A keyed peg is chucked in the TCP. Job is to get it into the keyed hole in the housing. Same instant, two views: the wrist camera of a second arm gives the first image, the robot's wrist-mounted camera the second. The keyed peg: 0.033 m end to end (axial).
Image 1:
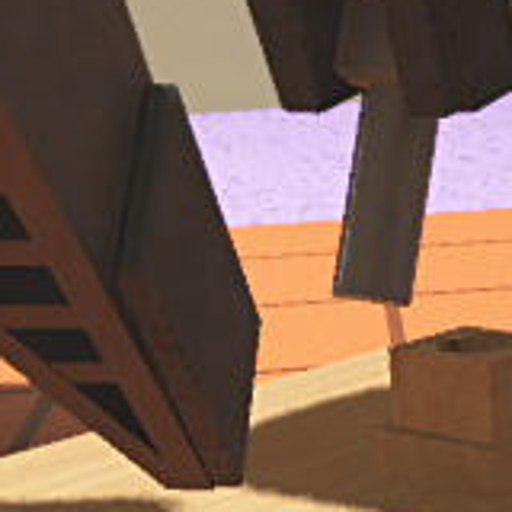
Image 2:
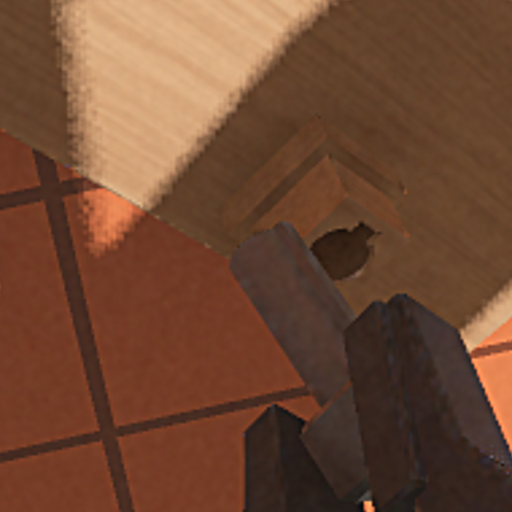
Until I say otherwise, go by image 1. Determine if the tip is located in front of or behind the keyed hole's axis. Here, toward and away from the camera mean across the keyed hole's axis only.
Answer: in front
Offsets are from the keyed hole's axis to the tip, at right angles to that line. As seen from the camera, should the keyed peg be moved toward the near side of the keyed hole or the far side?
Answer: far
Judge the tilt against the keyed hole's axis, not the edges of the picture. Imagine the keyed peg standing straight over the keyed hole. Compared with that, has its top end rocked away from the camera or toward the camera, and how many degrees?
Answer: Away from the camera, 16 degrees.
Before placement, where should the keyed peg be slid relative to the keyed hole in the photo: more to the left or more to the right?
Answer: It should be slid more to the right.
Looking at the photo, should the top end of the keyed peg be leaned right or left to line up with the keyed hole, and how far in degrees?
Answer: Left, 13°
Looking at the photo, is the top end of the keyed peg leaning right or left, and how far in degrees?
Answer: Right, 13°
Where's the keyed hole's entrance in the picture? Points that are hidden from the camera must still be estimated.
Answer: (476, 342)
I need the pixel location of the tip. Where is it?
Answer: (373, 301)
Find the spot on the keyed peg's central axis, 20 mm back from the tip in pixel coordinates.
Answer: (402, 114)
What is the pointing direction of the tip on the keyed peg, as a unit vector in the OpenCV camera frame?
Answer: [-0.15, 0.99, -0.04]
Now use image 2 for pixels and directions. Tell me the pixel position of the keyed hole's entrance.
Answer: (338, 257)
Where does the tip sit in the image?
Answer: (257, 251)
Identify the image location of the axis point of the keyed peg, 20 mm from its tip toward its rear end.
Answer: (345, 381)
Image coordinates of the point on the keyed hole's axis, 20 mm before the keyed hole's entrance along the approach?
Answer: (386, 364)
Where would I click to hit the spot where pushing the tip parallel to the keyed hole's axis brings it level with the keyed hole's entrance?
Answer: (241, 209)
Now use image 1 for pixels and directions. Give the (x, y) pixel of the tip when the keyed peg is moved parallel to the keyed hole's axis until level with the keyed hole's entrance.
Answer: (380, 376)
